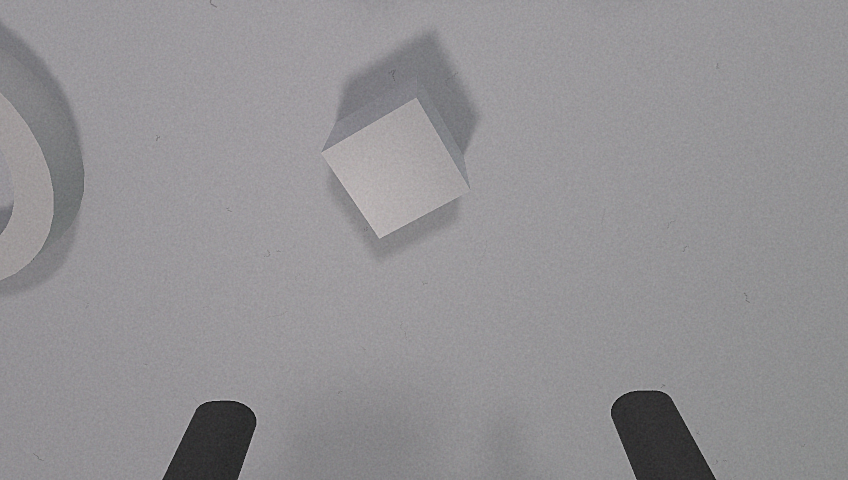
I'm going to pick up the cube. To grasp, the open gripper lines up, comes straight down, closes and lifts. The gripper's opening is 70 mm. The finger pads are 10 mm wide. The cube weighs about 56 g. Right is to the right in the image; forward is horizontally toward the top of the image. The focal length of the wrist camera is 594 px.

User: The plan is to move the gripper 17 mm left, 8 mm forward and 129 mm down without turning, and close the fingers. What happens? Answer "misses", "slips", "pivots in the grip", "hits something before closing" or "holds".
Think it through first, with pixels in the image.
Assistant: Open fingertips: (293, 164) and (474, 159)
Their height above the table: 24 mm
Way in: clear.
The fingers overlap it by 16 mm from their tips.
Width at the pads: 44 mm
Once gripped, the pads press on it about 20° from head-on.
Weight: about 56 g
Center of mass: (398, 154), 2 mm horizontally from the middle of where it's gripped
The pads can hold that.
Answer: holds
